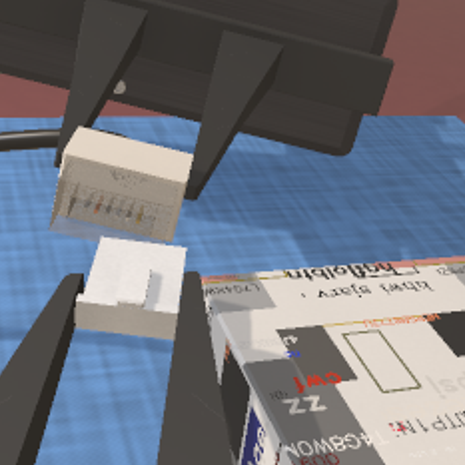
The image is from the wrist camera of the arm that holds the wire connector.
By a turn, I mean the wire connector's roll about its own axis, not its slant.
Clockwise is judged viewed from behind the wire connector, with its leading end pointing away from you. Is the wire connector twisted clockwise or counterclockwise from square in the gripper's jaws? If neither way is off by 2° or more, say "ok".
clockwise
